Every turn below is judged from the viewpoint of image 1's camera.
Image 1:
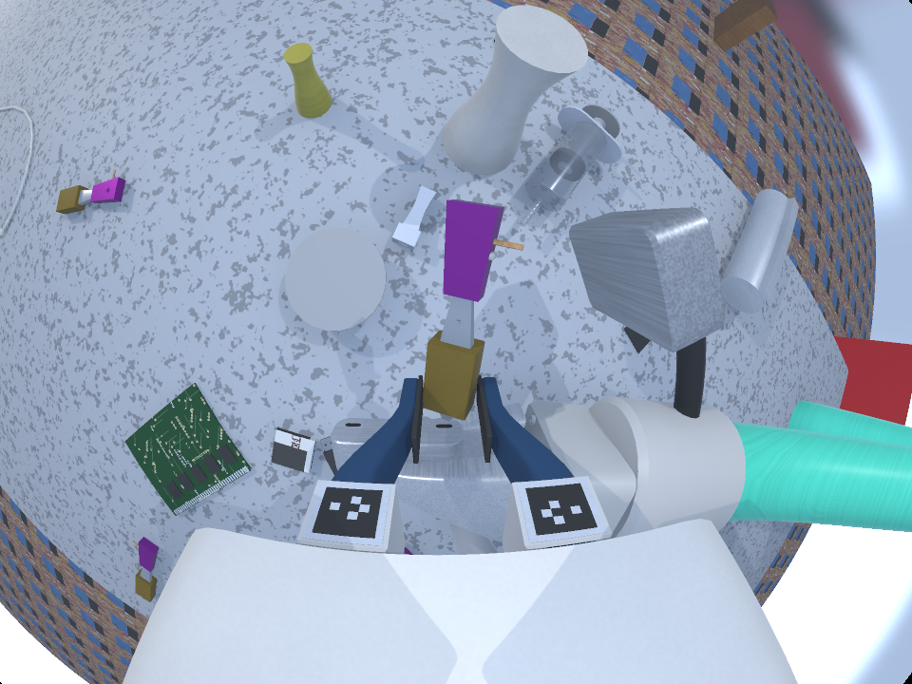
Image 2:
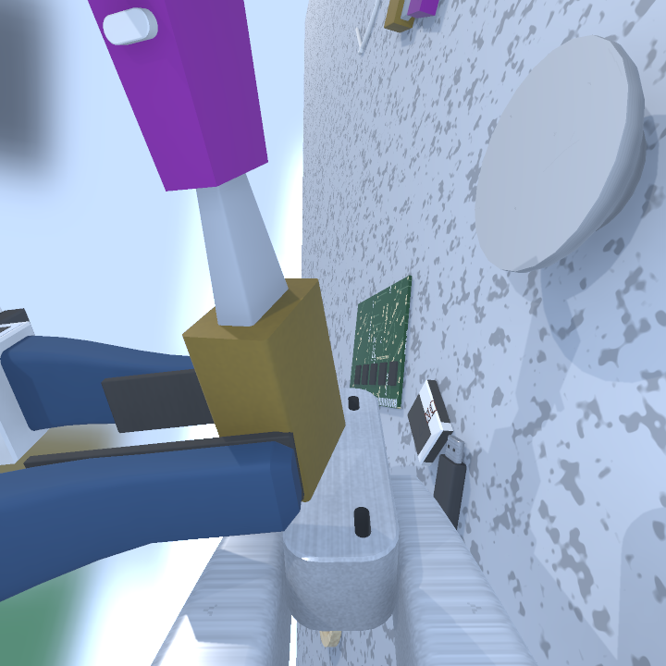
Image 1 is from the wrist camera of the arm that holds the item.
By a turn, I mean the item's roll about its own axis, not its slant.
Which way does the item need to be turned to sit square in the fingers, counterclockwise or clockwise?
Counterclockwise
